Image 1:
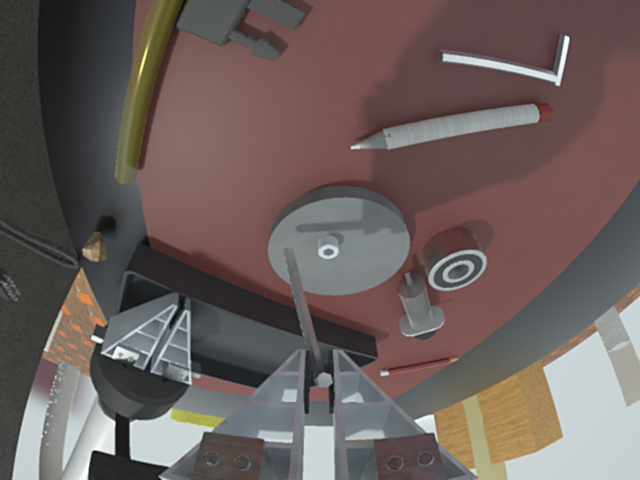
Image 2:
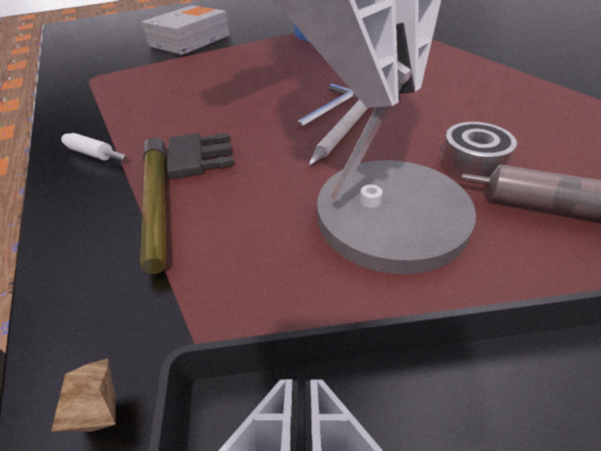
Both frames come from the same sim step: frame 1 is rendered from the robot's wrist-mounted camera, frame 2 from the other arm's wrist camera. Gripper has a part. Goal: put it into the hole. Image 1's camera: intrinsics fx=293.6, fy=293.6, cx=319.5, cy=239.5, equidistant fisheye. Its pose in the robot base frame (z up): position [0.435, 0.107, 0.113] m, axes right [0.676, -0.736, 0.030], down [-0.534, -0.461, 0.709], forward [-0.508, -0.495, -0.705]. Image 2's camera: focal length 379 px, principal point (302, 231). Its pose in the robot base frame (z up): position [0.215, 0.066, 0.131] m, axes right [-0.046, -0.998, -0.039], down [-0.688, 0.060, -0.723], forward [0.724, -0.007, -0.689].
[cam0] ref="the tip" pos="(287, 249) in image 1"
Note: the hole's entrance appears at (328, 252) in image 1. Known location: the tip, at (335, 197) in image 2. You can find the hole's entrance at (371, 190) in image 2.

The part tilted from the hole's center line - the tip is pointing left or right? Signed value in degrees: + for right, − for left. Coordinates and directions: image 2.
-21.1
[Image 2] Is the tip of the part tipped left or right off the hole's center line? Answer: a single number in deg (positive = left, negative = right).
21.1
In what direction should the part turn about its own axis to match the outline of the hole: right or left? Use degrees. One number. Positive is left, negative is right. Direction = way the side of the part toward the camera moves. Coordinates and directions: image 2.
-6.7
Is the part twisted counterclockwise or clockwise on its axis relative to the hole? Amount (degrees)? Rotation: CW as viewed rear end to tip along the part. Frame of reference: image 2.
6.7 degrees clockwise
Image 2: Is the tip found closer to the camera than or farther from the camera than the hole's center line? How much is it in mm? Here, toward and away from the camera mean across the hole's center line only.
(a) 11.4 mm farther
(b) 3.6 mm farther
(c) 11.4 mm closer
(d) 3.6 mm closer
c
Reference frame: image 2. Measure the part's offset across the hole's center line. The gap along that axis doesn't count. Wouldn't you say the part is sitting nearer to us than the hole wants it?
Yes
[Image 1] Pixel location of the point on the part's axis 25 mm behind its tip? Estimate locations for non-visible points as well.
(300, 299)
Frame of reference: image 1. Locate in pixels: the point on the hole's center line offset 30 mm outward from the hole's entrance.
(331, 304)
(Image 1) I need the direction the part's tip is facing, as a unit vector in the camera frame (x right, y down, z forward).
[-0.25, -0.86, 0.45]
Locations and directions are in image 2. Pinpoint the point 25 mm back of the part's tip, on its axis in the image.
(357, 154)
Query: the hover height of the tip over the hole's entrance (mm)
3.7
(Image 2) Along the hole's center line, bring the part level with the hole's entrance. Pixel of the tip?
(335, 203)
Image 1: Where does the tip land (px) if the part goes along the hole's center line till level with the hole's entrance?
(288, 243)
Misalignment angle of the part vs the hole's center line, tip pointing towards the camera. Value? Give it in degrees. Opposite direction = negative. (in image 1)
16.5
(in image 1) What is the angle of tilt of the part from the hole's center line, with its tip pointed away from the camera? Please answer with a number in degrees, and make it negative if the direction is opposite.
-16.5
